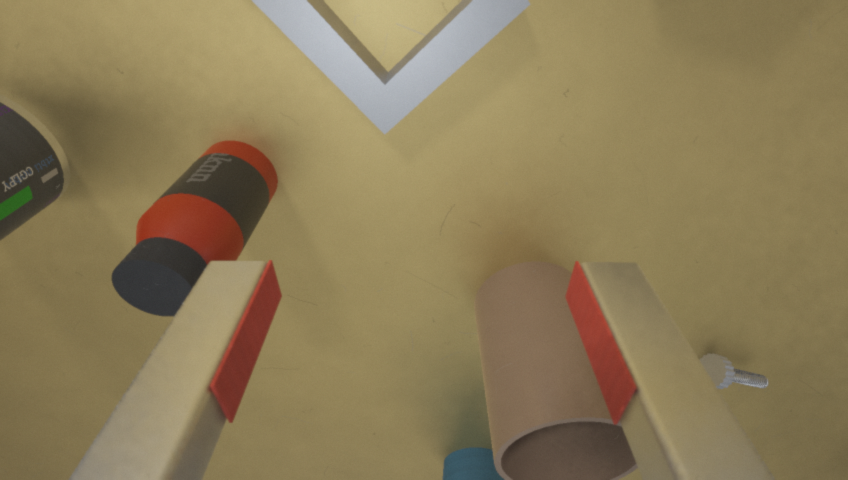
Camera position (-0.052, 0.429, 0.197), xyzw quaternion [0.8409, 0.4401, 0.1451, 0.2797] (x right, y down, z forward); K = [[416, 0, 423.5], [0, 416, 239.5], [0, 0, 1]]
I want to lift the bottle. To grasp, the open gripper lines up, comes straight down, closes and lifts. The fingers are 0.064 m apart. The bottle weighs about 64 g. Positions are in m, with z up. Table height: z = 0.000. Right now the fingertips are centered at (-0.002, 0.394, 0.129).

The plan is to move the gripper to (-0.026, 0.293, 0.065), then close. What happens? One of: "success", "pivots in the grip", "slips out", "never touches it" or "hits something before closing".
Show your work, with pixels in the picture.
Open fingertips: (98, 241) and (259, 242)
Their height above the table: 0.065 m
Way in: clear.
The fingers overlap it by 0.022 m from their tips.
Width at the pads: 0.034 m
Once gripped, the pads press on it about 25° from head-on.
Weight: about 64 g
Center of mass: (209, 216), 0.005 m horizontally from the middle of where it's gripped
The pads can hold that.
Answer: success
